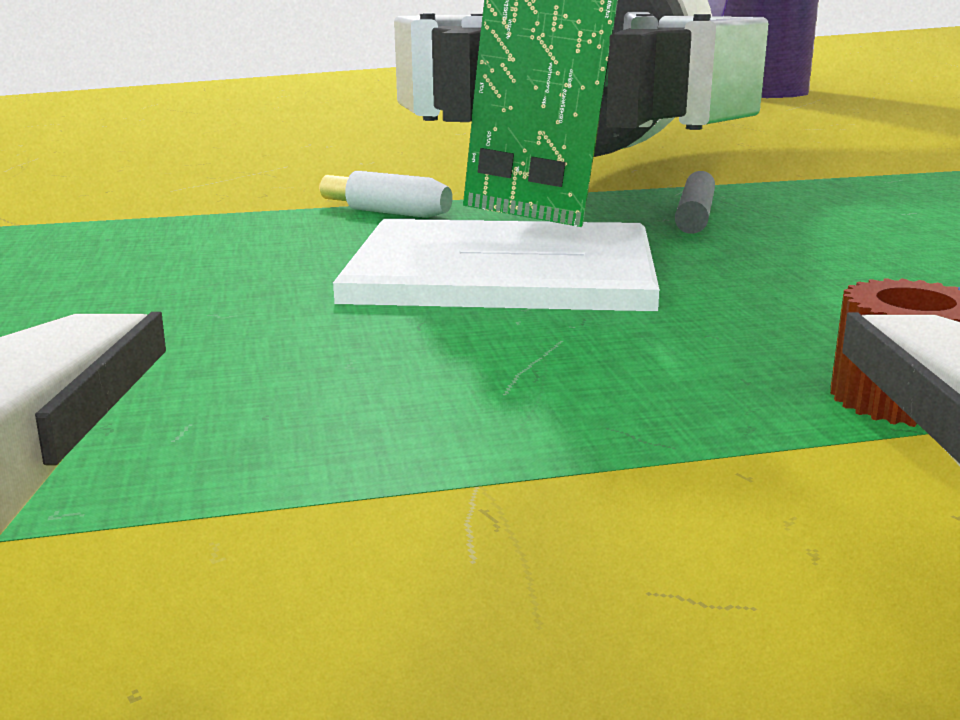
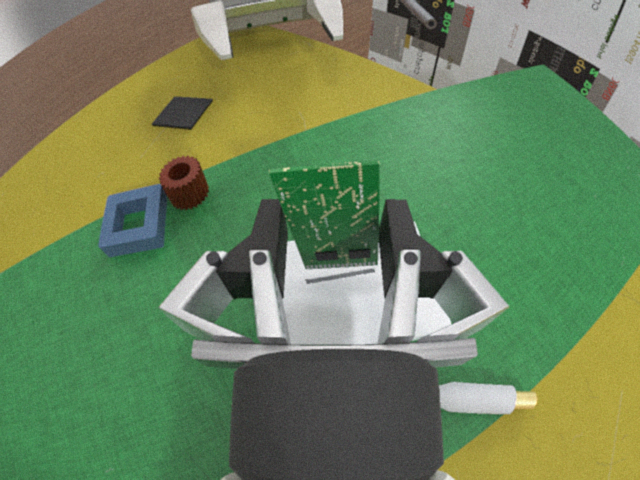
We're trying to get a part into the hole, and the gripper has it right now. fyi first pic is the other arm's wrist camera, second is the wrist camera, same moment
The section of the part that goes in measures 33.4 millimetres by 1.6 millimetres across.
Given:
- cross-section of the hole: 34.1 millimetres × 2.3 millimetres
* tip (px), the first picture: (522, 216)
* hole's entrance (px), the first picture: (521, 252)
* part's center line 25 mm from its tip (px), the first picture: (534, 123)
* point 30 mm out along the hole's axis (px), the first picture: (522, 142)
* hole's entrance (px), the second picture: (340, 275)
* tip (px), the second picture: (341, 266)
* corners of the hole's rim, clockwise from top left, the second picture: (305, 279), (373, 267), (375, 271), (306, 284)
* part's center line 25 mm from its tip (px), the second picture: (336, 238)
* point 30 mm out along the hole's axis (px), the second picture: (343, 244)
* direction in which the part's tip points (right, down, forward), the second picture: [0.12, 0.53, 0.84]
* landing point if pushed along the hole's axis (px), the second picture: (340, 275)
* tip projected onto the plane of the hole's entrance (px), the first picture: (521, 252)

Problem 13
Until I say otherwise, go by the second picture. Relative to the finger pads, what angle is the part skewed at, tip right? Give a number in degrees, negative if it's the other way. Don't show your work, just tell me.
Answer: 7

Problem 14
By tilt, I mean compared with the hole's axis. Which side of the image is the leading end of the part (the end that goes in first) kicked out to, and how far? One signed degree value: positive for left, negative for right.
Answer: -7°

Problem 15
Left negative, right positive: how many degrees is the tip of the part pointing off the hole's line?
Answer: 7°

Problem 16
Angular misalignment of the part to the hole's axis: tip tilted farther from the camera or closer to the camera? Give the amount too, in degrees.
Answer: 1° farther

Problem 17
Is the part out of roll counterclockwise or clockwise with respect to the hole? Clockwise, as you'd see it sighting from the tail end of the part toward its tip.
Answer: clockwise

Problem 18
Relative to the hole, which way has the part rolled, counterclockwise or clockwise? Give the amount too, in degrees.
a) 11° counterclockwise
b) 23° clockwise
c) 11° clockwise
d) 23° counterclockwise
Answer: c
